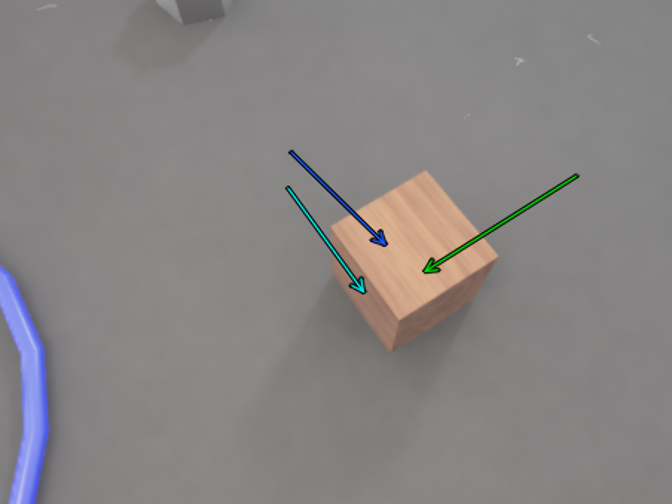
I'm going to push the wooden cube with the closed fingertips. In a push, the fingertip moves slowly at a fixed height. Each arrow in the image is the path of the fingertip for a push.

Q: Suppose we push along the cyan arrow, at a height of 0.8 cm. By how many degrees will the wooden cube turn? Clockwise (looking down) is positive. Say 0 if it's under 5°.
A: -22
